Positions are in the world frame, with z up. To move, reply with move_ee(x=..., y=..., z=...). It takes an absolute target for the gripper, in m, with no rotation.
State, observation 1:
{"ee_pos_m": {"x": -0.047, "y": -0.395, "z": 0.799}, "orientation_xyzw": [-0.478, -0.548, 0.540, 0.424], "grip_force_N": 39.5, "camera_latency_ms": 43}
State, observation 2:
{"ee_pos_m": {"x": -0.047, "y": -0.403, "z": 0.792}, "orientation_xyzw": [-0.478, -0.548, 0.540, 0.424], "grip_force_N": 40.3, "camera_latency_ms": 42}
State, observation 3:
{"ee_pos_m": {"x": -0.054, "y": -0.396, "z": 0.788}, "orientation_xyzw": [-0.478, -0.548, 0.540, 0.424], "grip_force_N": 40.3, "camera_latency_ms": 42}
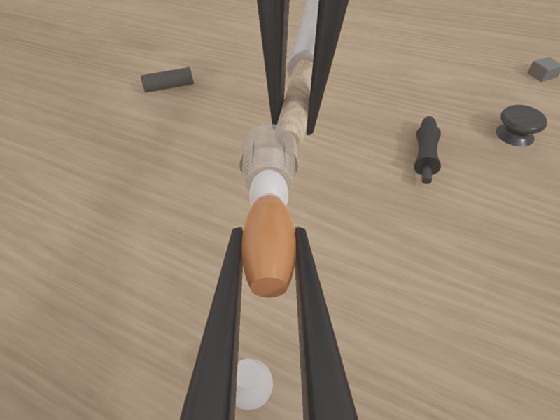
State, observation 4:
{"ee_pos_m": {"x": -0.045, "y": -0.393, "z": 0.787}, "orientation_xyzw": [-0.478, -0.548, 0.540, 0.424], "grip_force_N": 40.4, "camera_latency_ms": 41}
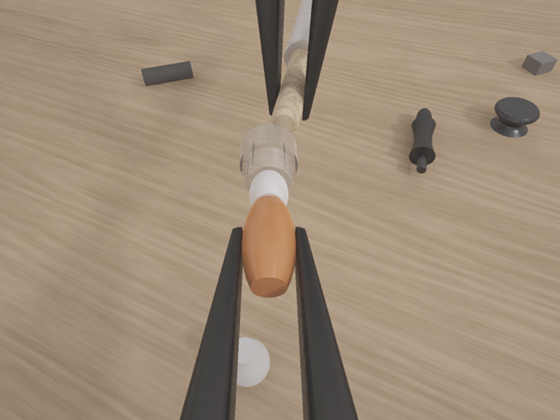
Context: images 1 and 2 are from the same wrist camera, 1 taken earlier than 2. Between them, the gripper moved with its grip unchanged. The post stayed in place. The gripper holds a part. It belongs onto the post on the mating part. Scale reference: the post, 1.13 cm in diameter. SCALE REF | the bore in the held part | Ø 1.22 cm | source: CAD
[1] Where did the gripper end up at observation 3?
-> {"x": -0.054, "y": -0.396, "z": 0.788}
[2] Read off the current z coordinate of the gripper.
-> 0.787
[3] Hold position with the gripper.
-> move_ee(x=-0.045, y=-0.393, z=0.787)
